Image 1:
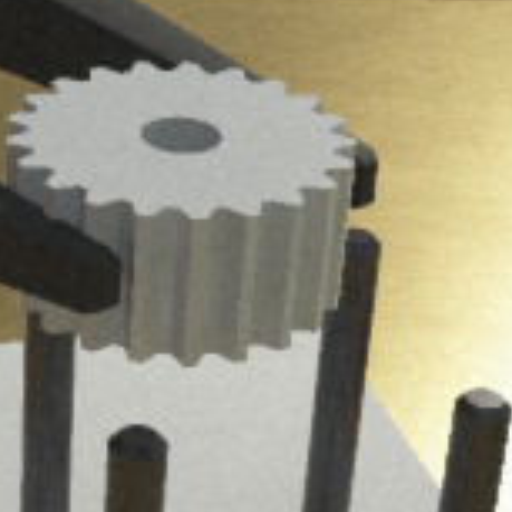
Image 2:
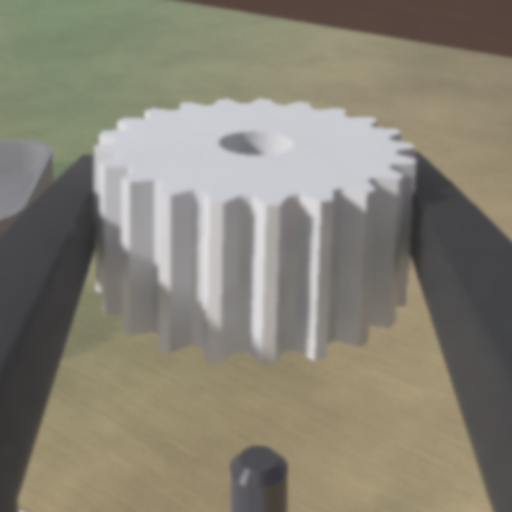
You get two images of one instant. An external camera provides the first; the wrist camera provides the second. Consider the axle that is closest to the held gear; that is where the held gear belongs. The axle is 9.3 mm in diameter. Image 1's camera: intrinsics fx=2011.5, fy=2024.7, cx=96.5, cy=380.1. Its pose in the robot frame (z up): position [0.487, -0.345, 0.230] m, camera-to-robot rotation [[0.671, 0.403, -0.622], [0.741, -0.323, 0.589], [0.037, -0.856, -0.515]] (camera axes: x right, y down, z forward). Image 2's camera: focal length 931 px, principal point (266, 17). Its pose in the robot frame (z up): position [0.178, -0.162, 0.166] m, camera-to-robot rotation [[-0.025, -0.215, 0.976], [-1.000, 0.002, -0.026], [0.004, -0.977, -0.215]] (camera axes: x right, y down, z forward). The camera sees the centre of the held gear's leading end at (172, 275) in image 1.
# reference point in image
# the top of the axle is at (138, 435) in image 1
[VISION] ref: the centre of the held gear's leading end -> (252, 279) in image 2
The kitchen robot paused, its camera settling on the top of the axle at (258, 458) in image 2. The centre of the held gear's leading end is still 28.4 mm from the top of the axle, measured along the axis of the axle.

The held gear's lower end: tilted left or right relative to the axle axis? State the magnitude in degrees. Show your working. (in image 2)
Lower end at (252, 279)
20 mm back along its center line: (255, 155)
If it were straight, that would be at (252, 156)
The difference has a component of 3.1 px right
At about 6.66 px/mm, that's 3.1 / 6.66 = 0.5 mm
Its top leans asin(0.5 / 20) = 1° that way, so its lower end points left
Answer: Left, 1°

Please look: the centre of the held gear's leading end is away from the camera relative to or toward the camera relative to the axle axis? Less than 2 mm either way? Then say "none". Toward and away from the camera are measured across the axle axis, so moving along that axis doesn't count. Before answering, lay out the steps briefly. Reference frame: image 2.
Image 2: lower end at (252, 279), axle at (258, 458)
Image 1: lower end at (172, 275), axle at (138, 435)
Let g be the gap along the axis, d the offset away from image 2's camera, and s the offset to the right in image 2
s ≈ -1.1 mm
In image 2 it looks 24.9 mm out along the axis: 0.79 g + 0.61 d = 24.9
In image 1 it looks 22.8 mm out along the axis: 0.84 g - 0.39 d - 0.37 s = 22.8
Solving: g = 28.5 mm, d = 3.9 mm
Answer: Away

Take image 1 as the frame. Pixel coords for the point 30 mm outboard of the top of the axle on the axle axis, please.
(148, 256)

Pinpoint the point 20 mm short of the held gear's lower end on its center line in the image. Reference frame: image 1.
(180, 147)

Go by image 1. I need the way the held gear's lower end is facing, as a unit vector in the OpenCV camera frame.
[-0.04, 0.84, 0.54]

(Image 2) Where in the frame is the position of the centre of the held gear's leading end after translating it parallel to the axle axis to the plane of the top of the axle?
(252, 441)

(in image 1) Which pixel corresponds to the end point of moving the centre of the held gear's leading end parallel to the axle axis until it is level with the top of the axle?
(161, 444)
